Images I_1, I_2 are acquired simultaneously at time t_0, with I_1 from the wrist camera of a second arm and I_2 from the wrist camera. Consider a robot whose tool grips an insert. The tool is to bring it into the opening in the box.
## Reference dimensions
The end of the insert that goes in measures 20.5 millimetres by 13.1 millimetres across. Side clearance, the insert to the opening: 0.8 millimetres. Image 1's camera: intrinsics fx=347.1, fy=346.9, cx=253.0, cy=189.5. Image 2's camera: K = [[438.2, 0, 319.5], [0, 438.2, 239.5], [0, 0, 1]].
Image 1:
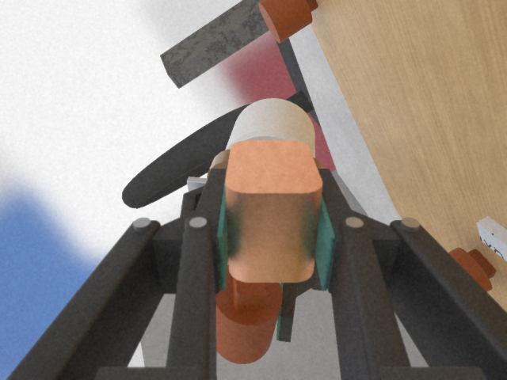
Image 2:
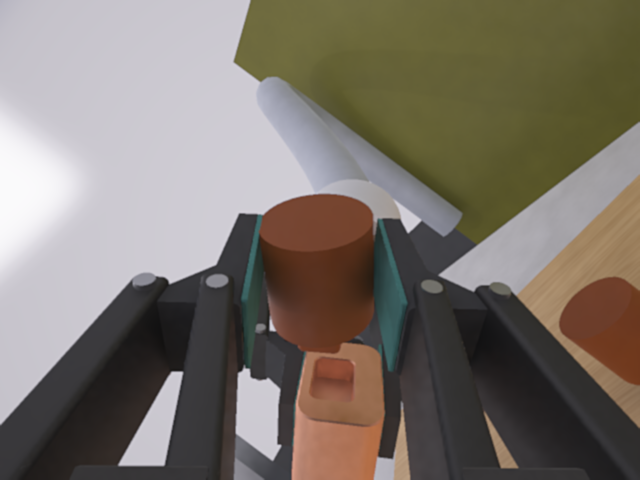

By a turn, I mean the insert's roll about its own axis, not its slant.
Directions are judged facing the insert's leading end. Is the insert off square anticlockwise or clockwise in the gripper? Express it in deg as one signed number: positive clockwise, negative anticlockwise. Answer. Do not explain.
-12

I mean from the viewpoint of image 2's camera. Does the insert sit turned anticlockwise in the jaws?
No
